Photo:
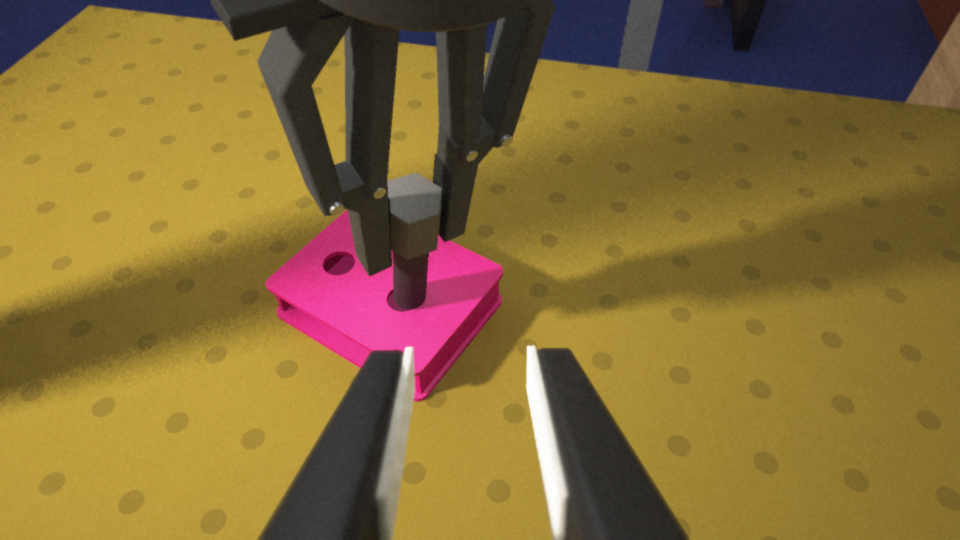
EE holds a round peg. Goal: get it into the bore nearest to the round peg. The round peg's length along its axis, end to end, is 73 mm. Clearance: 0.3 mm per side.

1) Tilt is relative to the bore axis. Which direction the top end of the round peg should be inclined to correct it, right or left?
It should be inclined to the left.

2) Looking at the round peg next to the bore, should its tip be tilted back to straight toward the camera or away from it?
Its tip should be tilted back toward the camera.

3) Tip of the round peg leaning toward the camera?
No

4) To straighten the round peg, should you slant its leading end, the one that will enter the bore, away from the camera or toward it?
toward

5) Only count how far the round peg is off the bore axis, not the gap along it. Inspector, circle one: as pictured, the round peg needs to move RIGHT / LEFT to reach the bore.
Left

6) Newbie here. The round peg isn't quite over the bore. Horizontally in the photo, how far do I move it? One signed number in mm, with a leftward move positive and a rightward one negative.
+3.1 mm
